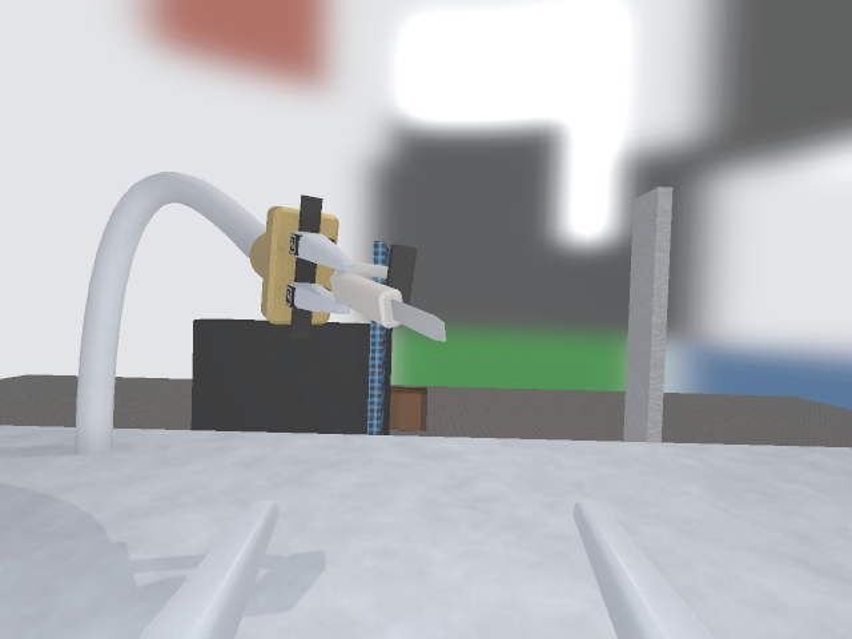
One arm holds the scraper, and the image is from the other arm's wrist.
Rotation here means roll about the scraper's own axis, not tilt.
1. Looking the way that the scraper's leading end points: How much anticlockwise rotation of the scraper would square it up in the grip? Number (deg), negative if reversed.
+15.8
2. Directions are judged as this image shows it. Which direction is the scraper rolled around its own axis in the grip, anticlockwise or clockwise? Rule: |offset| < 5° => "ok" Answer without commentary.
Anticlockwise
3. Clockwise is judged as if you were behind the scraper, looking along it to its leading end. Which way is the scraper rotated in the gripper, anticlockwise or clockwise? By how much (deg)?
15.8° clockwise
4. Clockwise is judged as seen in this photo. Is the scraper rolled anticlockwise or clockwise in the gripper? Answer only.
Anticlockwise
